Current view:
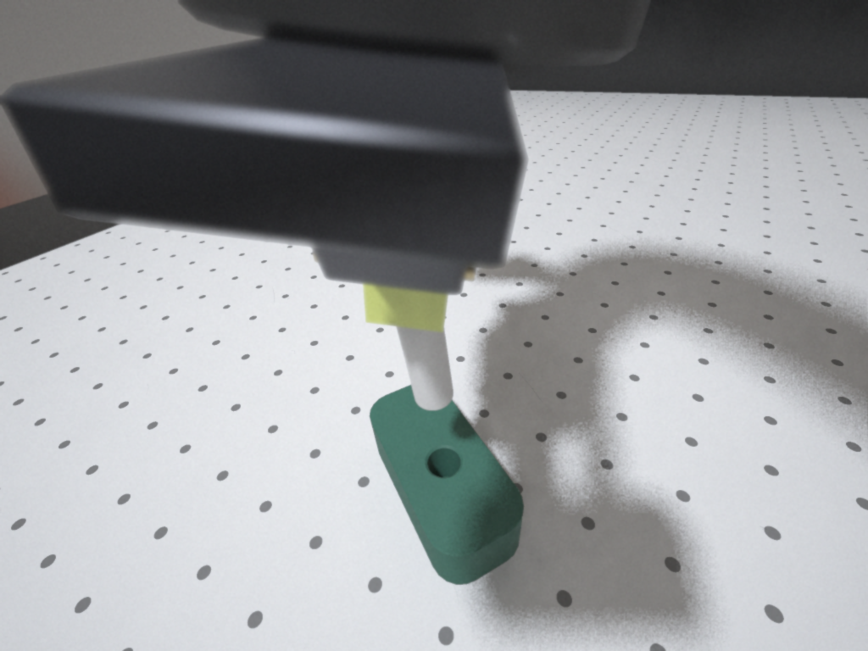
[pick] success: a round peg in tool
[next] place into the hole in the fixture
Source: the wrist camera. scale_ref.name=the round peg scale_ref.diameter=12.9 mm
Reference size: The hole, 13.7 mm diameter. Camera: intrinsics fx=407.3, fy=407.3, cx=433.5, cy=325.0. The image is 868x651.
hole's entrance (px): [443, 461]
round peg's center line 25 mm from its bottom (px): [424, 344]
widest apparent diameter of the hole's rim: 34 px
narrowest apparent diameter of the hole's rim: 29 px
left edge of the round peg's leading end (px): [419, 398]
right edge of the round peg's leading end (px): [449, 394]
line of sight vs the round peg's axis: 37°
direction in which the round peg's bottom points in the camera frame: [0.12, 0.71, 0.69]
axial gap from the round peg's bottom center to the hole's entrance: 45.1 mm
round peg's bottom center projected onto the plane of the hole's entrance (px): [442, 472]

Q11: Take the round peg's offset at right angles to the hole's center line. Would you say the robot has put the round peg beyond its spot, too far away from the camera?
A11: No

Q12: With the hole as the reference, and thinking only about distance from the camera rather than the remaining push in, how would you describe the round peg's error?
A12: Closer to the camera than the target

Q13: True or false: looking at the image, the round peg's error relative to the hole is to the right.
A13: False

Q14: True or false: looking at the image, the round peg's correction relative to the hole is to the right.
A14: True

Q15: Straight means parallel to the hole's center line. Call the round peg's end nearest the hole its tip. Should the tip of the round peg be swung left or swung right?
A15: It should be swung left.

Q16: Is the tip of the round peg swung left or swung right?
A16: It's swung right.

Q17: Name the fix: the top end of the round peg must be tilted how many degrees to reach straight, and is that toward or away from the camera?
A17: 6 degrees away from the camera

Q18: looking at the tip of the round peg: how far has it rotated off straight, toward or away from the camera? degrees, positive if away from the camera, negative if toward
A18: +6°
